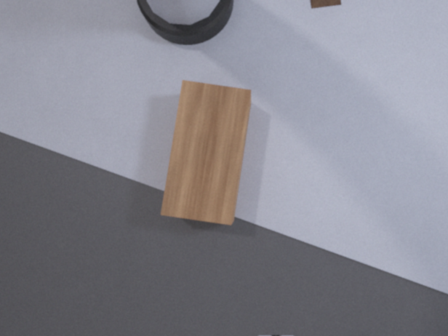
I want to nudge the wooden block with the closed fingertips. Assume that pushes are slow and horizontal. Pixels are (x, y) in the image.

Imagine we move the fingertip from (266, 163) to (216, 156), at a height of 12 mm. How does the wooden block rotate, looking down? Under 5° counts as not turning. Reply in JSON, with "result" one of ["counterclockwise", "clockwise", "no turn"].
{"result": "no turn"}
